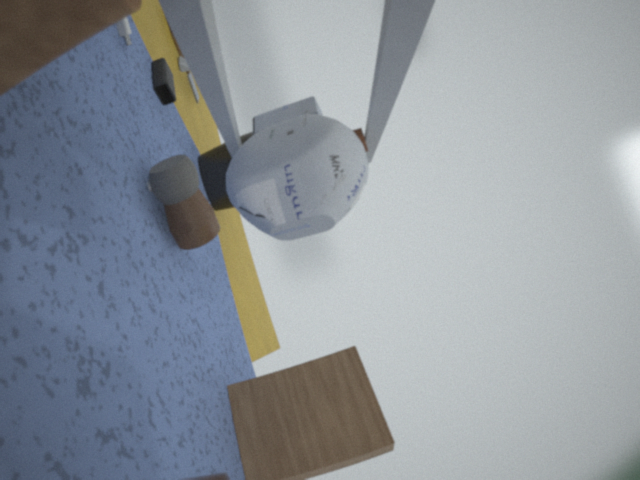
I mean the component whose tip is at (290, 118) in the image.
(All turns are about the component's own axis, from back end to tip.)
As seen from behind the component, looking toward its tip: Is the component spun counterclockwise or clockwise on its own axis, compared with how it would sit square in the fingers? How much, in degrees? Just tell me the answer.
Counterclockwise, 19.0°

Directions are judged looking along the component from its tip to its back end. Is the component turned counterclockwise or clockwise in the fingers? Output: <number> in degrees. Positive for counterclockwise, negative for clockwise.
-19.0

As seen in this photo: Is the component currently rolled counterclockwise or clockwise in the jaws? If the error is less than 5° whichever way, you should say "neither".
Counterclockwise

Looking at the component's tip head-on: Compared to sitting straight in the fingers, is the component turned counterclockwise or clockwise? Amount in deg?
Clockwise, 19.0°
